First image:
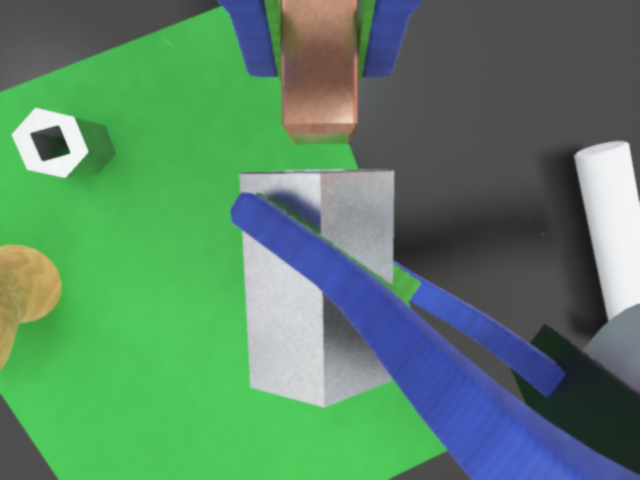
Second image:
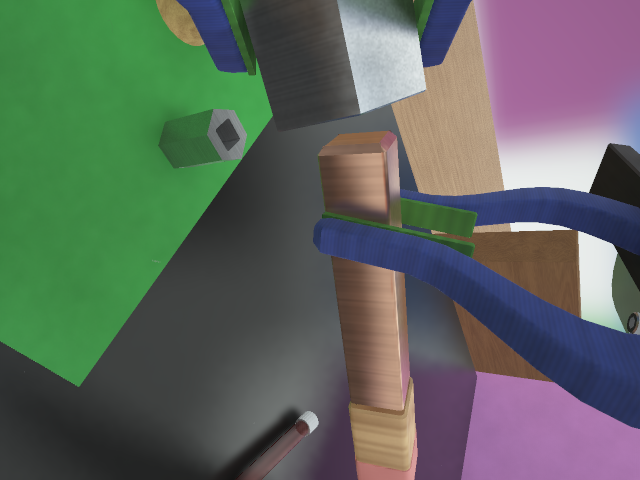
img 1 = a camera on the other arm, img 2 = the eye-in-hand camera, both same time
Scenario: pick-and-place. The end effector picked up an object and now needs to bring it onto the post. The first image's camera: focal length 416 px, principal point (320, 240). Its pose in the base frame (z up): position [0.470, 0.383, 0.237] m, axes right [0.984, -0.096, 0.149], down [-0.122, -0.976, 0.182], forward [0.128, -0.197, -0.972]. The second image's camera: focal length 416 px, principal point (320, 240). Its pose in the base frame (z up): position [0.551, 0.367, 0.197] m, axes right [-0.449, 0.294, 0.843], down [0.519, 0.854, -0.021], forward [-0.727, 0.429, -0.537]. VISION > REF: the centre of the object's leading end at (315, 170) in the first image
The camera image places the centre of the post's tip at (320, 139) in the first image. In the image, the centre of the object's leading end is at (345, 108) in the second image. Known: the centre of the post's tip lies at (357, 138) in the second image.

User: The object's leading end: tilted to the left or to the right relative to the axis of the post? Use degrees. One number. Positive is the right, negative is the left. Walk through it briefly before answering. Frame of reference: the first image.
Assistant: Leading end at (315, 170)
30 mm back along its center line: (318, 323)
If it were straight, that would be at (316, 330)
The difference has a component of 1.9 px to the right
At about 5.16 px/mm, that's 1.9 / 5.16 = 0.4 mm
Its tail end leans asin(0.4 / 30) = 1° that way, so its leading end points to the left
Answer: -1
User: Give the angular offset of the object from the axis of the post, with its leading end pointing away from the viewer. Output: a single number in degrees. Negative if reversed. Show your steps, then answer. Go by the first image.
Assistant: Leading end at (315, 170)
30 mm back along its center line: (318, 323)
If it were straight, that would be at (316, 330)
The difference has a component of 5.0 px away from the viewer
At about 1.35 px/mm, that's 5.0 / 1.35 = 3.7 mm
Its tail end leans asin(3.7 / 30) = 7° that way, so its leading end points toward the viewer
Answer: -7
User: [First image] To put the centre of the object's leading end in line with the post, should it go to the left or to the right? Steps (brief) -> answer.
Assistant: Leading end at (315, 170), post at (320, 139)
Gap along the axis ≈ 5.3 mm
Pushed straight on, it lands at (315, 141)
Its miss has a component of 5.3 px to the left
Scale that way ≈ 5.49 px/mm
Offset = 5.3 / 5.49 = 1.0 mm
Answer: Right
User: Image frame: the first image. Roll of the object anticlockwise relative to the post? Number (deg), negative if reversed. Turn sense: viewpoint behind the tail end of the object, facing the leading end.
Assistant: -5
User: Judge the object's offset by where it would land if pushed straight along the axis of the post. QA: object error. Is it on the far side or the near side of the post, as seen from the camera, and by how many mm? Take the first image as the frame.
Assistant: Far side, 2.2 mm
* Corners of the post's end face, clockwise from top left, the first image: (288, 133), (351, 132), (349, 144), (294, 144)
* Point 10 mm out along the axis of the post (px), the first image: (321, 195)
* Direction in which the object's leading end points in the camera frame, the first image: [-0.02, -0.98, -0.18]
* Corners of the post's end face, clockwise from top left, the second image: (322, 146), (338, 133), (391, 130), (380, 143)
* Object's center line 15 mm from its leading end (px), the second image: (325, 20)
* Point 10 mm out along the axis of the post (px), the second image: (352, 81)
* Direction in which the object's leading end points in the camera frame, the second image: [0.25, 0.89, 0.38]
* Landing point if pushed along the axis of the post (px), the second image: (348, 137)
